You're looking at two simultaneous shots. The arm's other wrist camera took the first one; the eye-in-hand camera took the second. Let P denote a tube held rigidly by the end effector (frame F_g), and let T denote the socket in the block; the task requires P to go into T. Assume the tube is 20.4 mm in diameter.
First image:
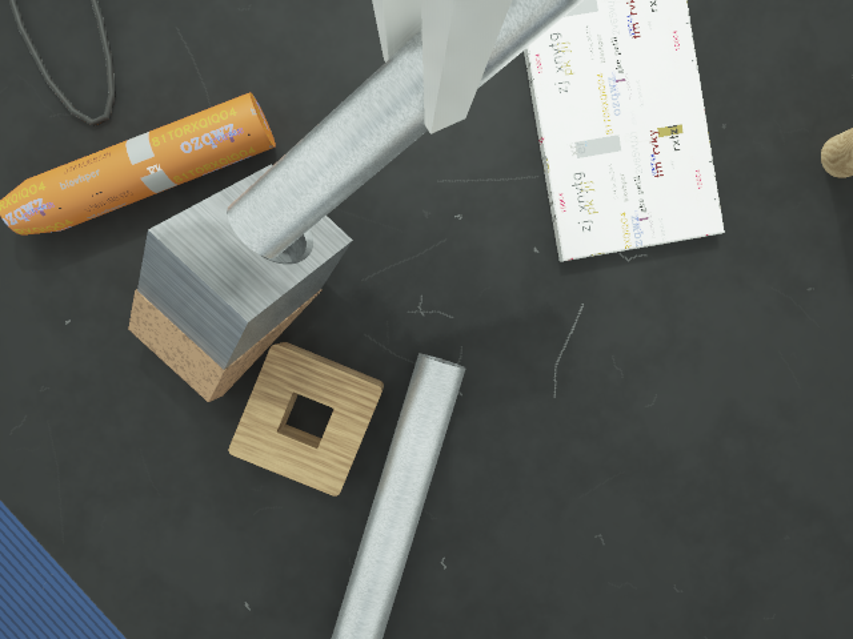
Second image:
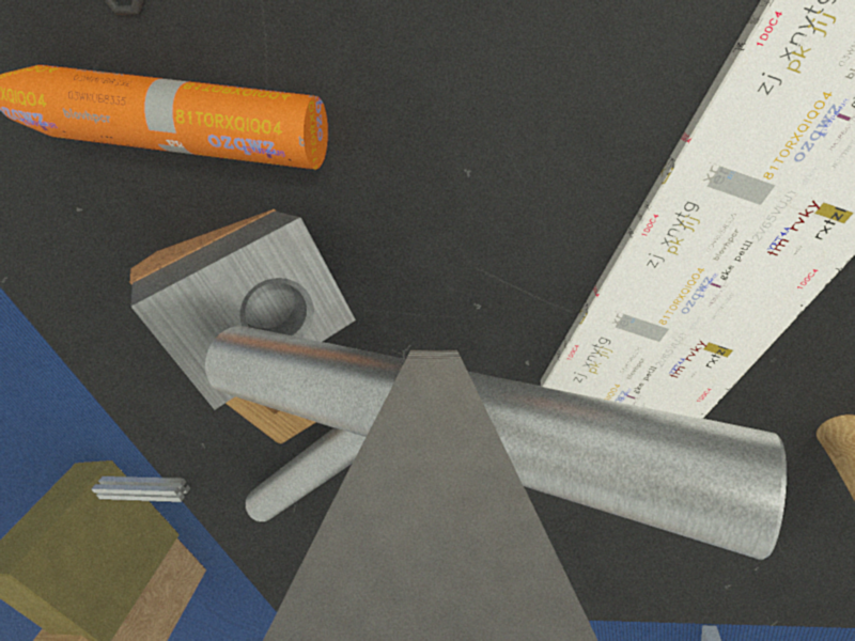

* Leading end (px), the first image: [254, 230]
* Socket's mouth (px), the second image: [278, 313]
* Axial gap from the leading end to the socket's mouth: 16.4 mm
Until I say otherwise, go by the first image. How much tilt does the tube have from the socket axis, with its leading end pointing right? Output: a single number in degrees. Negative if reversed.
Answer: -21
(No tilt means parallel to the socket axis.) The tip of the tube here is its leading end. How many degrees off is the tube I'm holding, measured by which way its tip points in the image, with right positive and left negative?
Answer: -21°
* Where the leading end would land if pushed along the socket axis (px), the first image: [242, 260]
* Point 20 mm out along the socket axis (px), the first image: [297, 198]
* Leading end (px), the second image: [236, 359]
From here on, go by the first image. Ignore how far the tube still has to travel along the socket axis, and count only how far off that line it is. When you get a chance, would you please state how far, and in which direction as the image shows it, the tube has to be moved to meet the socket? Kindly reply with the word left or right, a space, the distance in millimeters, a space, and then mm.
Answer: right 7.8 mm
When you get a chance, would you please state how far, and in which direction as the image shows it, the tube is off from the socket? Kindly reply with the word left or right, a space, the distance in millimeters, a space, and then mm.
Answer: left 7.8 mm
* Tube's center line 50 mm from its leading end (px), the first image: [375, 124]
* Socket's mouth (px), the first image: [279, 235]
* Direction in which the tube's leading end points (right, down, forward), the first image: [-0.78, 0.54, 0.33]
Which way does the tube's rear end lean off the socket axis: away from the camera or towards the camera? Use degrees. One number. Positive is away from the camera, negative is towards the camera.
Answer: 21
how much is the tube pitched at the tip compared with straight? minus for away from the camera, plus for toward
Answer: +21°
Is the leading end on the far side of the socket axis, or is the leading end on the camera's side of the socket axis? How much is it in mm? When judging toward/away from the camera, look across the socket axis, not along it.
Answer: Camera's side, 16.9 mm
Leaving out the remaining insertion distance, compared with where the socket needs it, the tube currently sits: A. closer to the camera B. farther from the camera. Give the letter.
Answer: A
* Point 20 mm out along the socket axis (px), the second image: [294, 329]
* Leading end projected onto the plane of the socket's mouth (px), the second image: [227, 343]
